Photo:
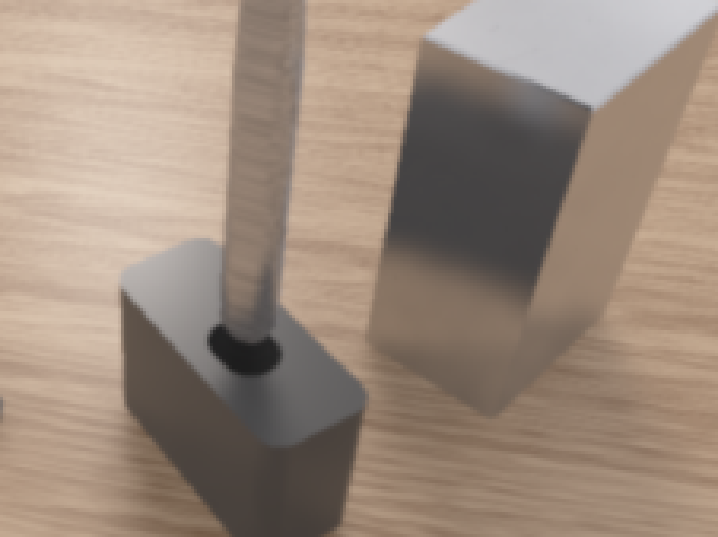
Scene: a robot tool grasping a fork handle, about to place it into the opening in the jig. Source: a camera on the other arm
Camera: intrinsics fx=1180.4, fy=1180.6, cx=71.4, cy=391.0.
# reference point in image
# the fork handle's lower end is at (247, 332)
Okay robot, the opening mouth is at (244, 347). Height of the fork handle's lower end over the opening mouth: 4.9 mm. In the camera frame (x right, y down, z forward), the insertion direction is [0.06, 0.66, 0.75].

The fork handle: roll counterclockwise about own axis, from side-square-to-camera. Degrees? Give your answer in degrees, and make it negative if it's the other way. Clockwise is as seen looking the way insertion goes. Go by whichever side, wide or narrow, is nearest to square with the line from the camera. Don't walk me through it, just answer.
-22
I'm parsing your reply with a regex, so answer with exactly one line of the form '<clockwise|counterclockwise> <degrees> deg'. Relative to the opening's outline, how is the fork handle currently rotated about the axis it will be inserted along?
counterclockwise 30 deg
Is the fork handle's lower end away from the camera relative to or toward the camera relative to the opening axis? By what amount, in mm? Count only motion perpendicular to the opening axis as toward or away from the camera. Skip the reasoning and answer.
Toward, 1 mm
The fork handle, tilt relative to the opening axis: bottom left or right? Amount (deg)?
0 deg
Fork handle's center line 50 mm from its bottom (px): (264, 116)
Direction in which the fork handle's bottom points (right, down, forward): [0.06, 0.66, 0.75]
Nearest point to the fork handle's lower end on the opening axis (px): (245, 329)
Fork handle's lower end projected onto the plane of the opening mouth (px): (245, 350)
